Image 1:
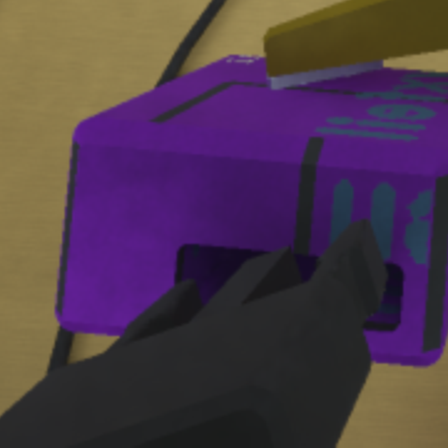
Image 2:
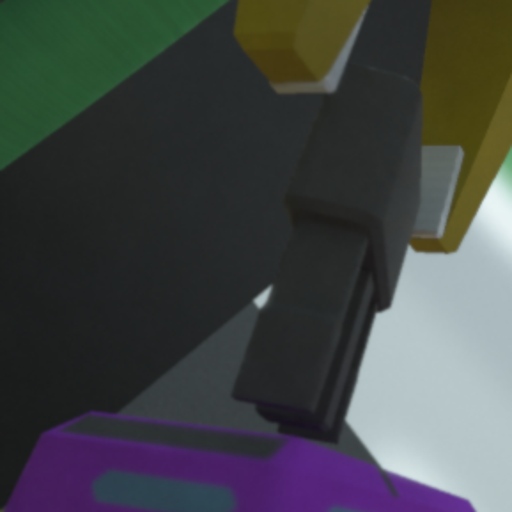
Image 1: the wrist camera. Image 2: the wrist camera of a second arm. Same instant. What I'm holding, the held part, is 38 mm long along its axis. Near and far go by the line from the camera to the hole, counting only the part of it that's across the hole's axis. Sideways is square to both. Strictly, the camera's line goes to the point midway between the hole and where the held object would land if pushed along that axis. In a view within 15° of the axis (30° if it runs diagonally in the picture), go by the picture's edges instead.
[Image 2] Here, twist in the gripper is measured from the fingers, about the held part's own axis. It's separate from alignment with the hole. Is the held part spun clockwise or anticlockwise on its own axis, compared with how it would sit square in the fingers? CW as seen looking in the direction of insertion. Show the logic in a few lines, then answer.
Across its leading end, its midline runs from [258, 417] to [326, 430]
Square in the fingers, that would run from [264, 420] to [321, 427]
So it's rolled about 24° anticlockwise
Answer: Anticlockwise

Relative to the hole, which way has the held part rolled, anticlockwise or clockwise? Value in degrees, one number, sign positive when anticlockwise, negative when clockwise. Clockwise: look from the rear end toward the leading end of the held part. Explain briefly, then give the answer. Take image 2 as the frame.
Across its leading end, its midline runs from [258, 417] to [326, 430]
Matched to the hole, that would run from [264, 420] to [321, 427]
So it's rolled about 24° anticlockwise
Answer: +24

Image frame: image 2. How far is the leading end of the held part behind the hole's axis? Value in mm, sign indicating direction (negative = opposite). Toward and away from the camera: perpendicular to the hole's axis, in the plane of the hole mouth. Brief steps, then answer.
Image 2: leading end at [292, 423], hole at [265, 453]
Image 1: leading end at [280, 281], hole at [287, 287]
Let g be the gap along the axis, d the offset away from image 2's camera, and s the offset to the right in image 2
s ≈ 1.7 mm
In image 2 it looks 3.5 mm out along the axis: 1.0 g - 0.08 d = 3.5
In image 1 it looks 0.0 mm out along the axis: 0.49 g + 0.82 d - 0.31 s = 0.0
Solving: g = 3.4 mm, d = -1.4 mm
Answer: -1.4

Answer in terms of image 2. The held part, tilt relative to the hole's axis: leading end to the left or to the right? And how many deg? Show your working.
Leading end at [292, 423]
30 mm back along its center line: [369, 191]
If it were straight, that would be at [369, 191]
The difference has a component of 0.0 px to the right
At about 8.18 px/mm, that's 0.0 / 8.18 = 0.0 mm
Its rear end leans asin(0.0 / 30) = 0° that way
Answer: 0 degrees
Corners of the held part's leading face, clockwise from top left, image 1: [172, 284], [368, 216], [389, 278], [192, 346]
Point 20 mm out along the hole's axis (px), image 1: [214, 384]
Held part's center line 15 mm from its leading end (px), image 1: [225, 351]
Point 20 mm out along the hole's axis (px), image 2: [323, 285]
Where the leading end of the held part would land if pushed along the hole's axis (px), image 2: [282, 455]
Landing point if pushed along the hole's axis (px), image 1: [290, 268]

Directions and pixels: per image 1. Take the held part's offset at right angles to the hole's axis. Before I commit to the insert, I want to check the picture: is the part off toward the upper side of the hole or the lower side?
It's off toward the upper side in the picture.

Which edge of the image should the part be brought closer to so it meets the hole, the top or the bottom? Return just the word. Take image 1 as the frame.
bottom
